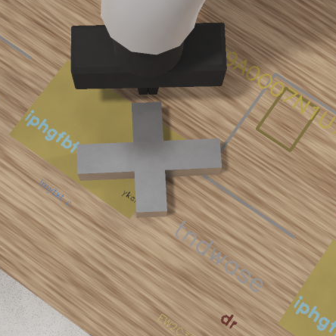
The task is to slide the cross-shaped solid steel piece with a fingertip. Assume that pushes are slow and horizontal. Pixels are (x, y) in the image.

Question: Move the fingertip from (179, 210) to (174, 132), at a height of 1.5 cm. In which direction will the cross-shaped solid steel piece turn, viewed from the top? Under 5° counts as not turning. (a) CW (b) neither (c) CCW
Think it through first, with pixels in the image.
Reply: In the image, it goes mostly up.
The center of mass is at (148, 159).
The push's line passes right of the center of mass.
Pushing up, right of the center of mass, turns it counterclockwise.
Answer: c
